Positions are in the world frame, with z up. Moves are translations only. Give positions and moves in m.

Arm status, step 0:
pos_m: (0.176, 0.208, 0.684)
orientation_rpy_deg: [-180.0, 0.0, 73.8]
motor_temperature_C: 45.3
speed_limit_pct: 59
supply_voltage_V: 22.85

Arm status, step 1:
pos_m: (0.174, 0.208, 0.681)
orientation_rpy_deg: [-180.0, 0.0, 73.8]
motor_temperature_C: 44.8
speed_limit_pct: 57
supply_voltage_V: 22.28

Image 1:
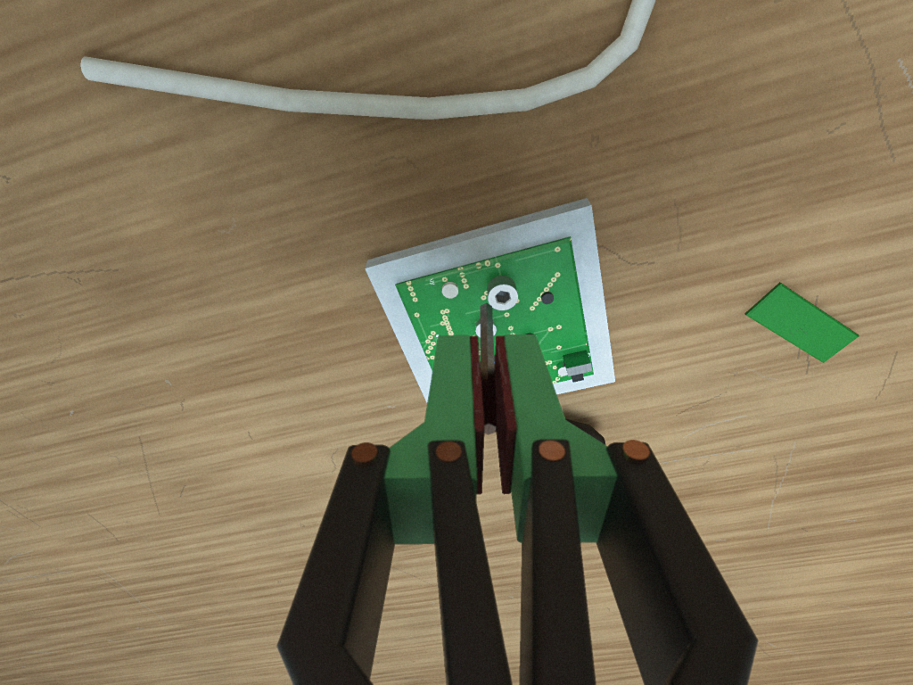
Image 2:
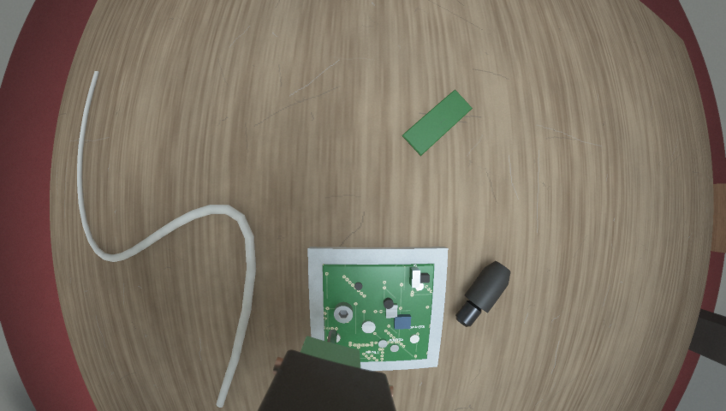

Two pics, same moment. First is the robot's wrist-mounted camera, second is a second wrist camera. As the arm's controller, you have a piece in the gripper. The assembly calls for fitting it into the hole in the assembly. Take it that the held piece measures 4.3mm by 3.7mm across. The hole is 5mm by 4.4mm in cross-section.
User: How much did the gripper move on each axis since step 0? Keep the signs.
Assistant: (-0.002, 0.000, -0.003)
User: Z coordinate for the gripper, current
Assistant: 0.681 m
